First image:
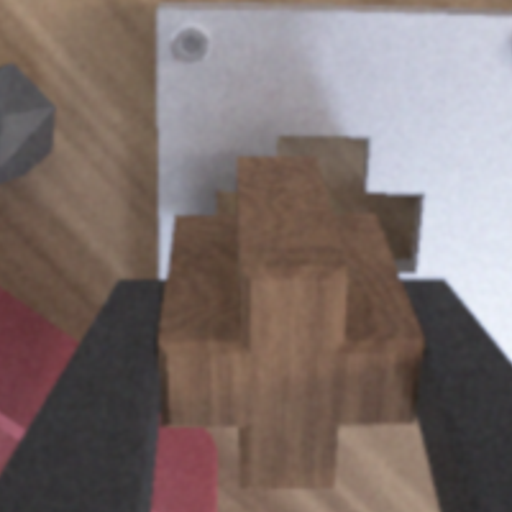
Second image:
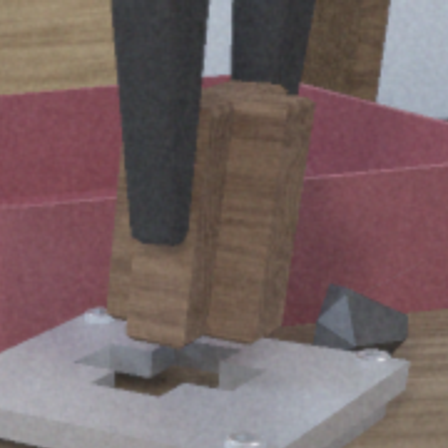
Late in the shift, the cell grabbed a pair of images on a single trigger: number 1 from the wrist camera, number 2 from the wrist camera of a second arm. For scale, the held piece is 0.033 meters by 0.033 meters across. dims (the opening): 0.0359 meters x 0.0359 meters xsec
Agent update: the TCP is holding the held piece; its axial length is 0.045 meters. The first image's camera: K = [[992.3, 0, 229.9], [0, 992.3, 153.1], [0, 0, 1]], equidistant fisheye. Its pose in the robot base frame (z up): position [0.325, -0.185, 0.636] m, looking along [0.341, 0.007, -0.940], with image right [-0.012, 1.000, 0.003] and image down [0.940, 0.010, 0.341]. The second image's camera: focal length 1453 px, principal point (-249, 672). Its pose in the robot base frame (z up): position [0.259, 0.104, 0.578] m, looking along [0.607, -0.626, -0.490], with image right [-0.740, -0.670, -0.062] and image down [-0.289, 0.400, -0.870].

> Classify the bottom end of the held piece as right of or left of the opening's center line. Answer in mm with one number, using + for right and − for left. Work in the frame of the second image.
4.0

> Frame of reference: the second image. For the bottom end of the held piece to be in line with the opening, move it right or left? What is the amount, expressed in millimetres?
left, 4.0 mm

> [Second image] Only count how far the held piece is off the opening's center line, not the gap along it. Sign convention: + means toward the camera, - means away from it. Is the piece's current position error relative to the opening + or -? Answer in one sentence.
The error is -.

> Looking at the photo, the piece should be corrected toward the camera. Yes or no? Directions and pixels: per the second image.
Yes

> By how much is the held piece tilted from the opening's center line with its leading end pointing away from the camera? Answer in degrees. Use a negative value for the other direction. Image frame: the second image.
1

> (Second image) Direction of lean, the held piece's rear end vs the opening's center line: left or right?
right

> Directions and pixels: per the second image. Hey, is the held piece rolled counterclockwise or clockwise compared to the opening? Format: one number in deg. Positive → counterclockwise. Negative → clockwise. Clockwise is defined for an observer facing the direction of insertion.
1

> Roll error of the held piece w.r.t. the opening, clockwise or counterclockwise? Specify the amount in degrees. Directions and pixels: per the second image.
counterclockwise, 1°
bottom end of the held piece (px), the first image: (274, 247)
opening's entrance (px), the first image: (319, 234)
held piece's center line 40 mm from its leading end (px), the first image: (288, 368)
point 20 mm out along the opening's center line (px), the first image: (330, 287)
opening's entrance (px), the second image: (167, 366)
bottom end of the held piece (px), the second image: (191, 325)
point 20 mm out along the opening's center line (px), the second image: (175, 269)
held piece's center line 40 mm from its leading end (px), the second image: (215, 124)
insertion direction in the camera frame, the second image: [0.06, 0.87, 0.49]
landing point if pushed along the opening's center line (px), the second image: (188, 356)
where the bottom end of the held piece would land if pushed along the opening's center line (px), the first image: (272, 231)
